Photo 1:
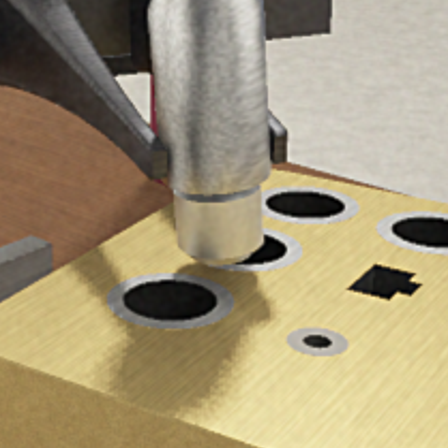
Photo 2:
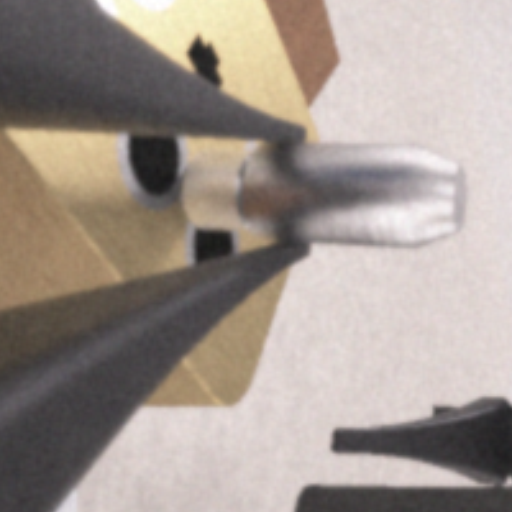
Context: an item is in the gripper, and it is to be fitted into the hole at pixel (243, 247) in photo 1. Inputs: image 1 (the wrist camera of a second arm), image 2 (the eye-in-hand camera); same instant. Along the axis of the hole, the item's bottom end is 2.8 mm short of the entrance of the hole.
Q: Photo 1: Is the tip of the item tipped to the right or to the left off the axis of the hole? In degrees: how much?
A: 5° right
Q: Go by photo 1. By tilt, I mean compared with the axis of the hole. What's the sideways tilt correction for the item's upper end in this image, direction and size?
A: Right, 5°
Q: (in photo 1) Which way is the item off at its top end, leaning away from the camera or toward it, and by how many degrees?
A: Toward the camera, 2°
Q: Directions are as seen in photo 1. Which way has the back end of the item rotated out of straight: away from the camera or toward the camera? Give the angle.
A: Toward the camera, 2°
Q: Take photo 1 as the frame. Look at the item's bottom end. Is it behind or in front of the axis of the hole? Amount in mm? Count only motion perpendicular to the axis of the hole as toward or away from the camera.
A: 8.8 mm in front
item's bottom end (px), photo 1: (220, 252)
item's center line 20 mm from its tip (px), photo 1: (213, 139)
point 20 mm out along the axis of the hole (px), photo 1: (248, 138)
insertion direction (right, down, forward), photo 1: [0.02, 0.93, 0.36]
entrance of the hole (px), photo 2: (155, 152)
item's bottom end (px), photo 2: (194, 188)
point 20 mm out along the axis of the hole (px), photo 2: (262, 144)
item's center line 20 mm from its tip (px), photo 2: (298, 192)
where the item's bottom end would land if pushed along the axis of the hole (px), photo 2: (181, 189)
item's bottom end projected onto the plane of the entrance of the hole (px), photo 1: (220, 267)
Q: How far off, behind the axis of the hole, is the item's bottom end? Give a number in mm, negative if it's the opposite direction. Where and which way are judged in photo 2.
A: 6.8
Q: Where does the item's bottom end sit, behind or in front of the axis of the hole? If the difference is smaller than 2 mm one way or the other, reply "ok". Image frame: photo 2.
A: behind
